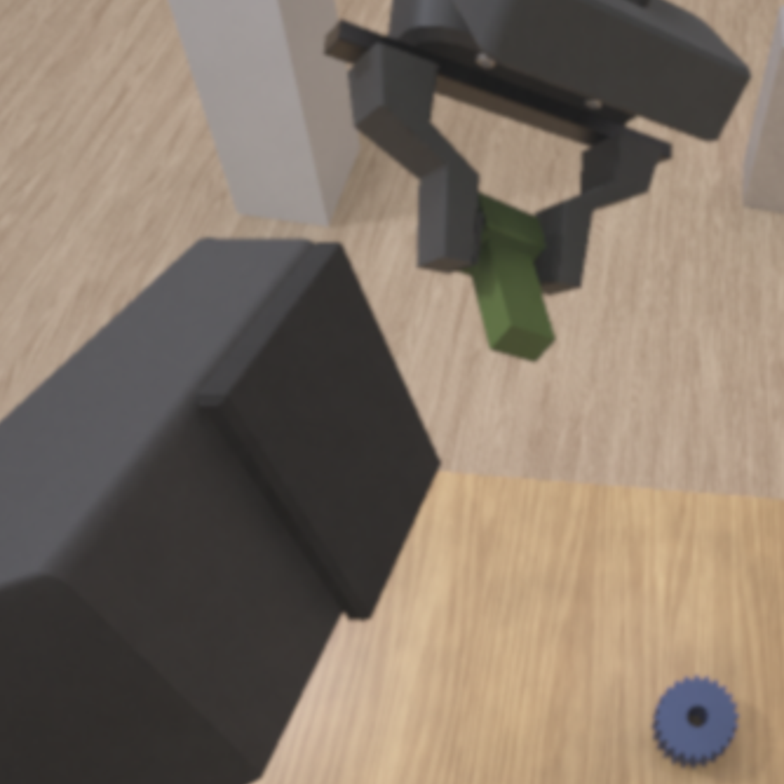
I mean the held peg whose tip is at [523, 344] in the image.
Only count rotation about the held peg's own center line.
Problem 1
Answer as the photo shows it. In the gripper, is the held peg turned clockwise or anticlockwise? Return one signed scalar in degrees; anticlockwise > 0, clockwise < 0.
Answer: -9
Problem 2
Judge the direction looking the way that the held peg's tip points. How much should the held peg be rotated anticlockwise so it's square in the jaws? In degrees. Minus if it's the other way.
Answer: -9
